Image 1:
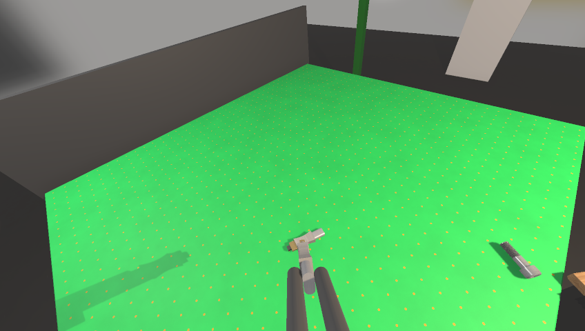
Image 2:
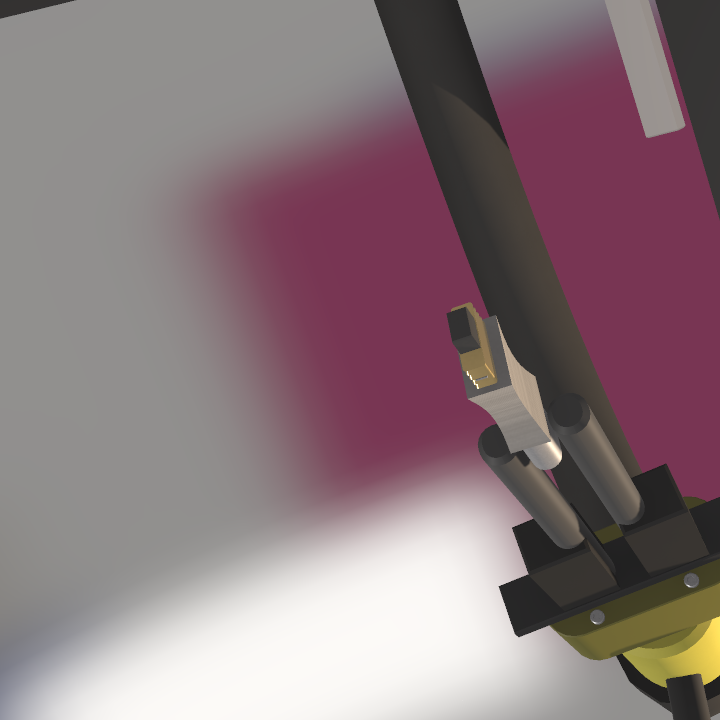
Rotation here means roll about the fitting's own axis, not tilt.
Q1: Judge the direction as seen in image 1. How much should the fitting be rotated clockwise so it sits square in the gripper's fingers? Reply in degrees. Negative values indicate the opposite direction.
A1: 7.3
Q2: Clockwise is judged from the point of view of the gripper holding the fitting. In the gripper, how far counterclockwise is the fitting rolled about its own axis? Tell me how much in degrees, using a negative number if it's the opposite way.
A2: 7.3
